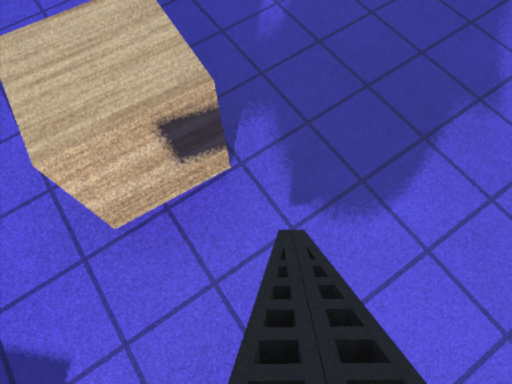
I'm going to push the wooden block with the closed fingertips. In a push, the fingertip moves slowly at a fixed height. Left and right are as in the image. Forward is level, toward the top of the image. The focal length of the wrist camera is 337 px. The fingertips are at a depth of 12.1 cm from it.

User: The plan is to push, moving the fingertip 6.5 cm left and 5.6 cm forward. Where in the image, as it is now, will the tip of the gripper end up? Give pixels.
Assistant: (135, 124)

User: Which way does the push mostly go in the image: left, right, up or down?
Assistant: left

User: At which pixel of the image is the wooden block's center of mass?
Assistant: (127, 114)

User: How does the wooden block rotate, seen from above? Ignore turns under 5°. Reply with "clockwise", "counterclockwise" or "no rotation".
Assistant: no rotation
